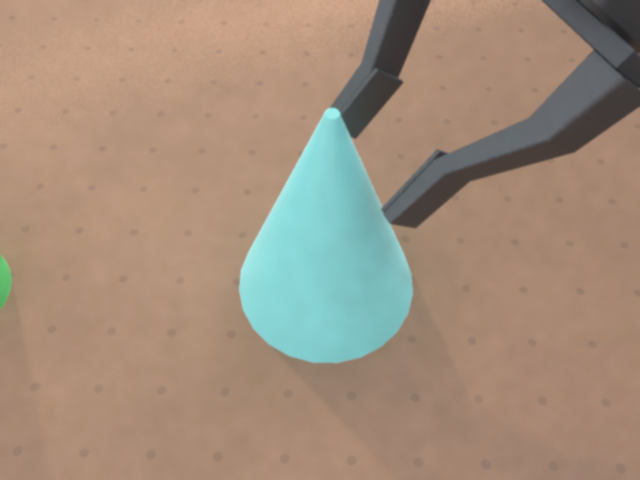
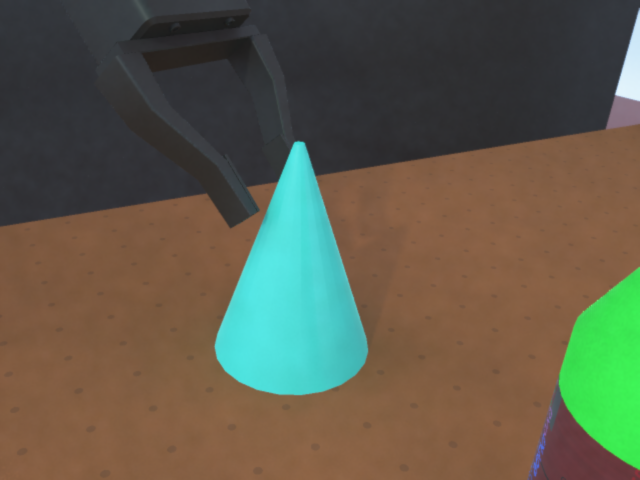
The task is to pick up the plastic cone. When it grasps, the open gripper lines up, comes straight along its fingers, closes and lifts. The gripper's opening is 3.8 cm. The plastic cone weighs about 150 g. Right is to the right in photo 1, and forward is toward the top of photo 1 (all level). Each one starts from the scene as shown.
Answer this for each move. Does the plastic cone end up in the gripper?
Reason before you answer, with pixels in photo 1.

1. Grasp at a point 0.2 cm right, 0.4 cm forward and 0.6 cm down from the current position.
Open fingertips: [346, 139] and [395, 213]
Their height above the table: 6.5 cm
Way in: clear.
The fingers overlap it by 0.3 cm from their tips.
They meet a corner or a slope.
That's too steep for friction to hold.
Answer: No.

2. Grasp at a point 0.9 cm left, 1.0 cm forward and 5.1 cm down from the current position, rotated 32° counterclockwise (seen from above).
Open fingertips: [298, 211] and [376, 250]
Their height above the table: 2.0 cm
Way in: a finger hits the plastic cone at [386, 218].
Answer: No.
